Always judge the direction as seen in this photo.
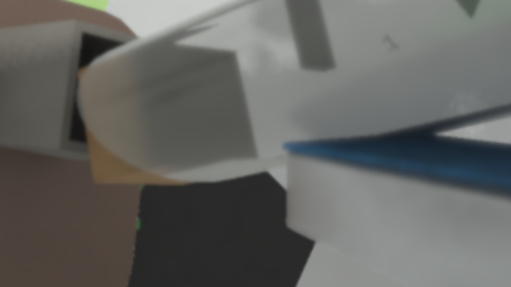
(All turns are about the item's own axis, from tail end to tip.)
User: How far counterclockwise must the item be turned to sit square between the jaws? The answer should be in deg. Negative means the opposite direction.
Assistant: 6
